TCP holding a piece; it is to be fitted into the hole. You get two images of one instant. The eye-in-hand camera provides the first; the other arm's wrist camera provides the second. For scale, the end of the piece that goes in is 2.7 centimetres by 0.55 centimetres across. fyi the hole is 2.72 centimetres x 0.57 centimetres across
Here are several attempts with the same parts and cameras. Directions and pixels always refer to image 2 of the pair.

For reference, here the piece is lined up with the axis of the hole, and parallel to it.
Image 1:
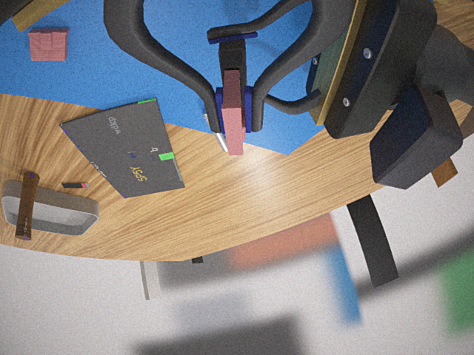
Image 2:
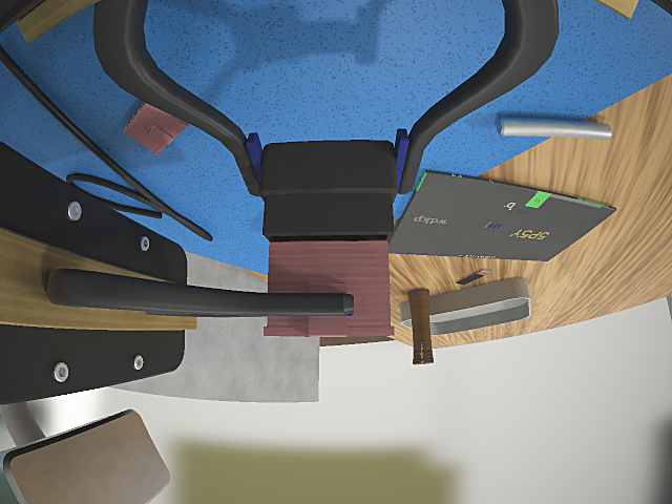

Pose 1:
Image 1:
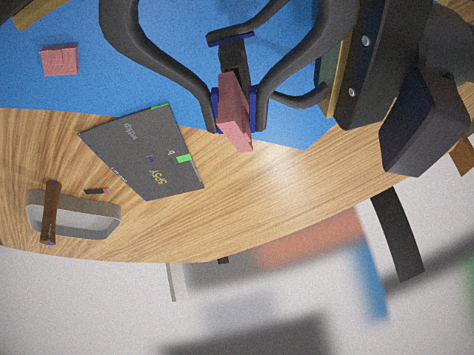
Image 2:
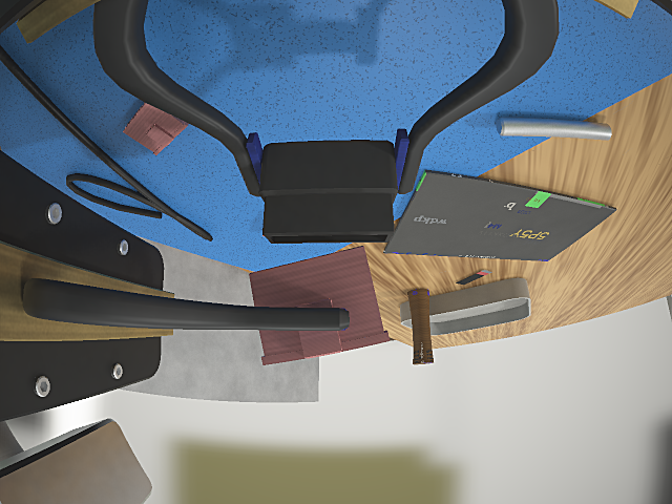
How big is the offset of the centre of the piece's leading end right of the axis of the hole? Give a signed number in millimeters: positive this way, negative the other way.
-5.0

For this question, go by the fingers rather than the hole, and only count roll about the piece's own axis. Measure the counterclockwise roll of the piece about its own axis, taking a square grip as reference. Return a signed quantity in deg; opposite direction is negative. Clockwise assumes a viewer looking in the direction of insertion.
13
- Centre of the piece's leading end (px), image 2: [306, 261]

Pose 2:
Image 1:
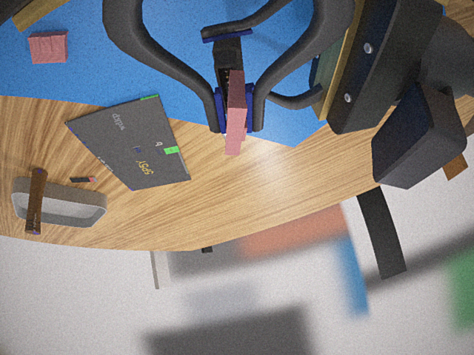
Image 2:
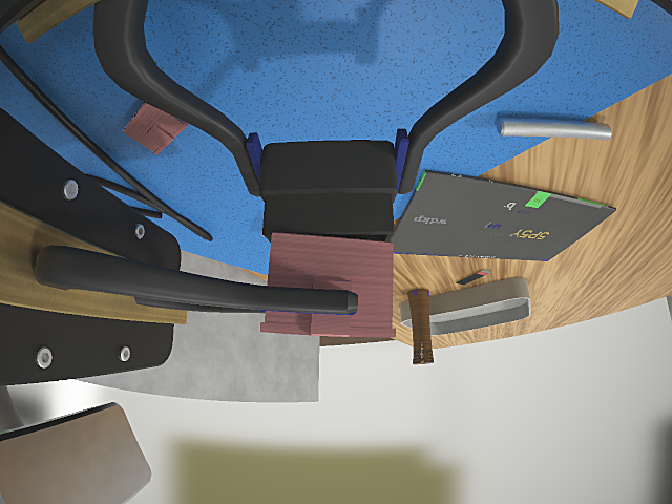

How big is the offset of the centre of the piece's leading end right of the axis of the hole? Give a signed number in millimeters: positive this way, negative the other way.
0.9

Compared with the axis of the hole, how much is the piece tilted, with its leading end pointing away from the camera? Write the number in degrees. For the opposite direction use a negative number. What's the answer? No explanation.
1

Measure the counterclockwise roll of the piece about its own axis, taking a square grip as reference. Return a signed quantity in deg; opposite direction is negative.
-8
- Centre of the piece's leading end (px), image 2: [332, 240]

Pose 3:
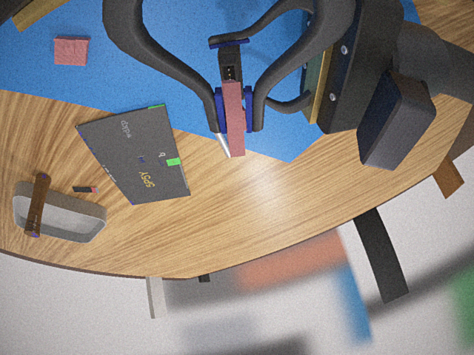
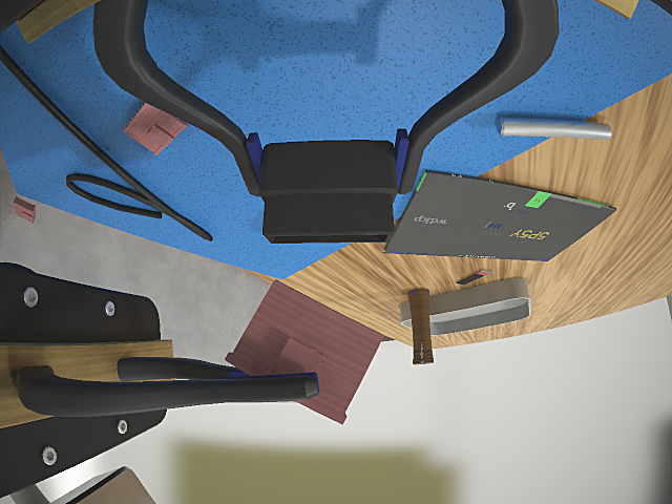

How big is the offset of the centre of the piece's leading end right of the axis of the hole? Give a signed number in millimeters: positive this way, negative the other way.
0.0

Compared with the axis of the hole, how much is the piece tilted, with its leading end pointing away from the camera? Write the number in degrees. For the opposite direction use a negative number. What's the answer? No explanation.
9

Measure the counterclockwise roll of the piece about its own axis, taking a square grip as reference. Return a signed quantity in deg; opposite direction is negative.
2
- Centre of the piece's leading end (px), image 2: [328, 309]
